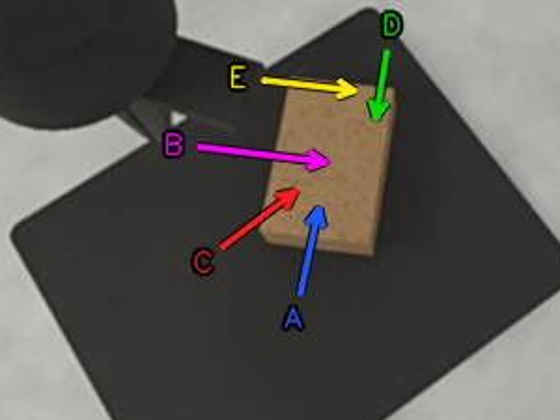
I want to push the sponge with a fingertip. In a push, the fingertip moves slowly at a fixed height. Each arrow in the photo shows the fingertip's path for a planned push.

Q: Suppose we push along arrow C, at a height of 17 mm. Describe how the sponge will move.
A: It slides, and turns counterclockwise by about 15° (seen from above).
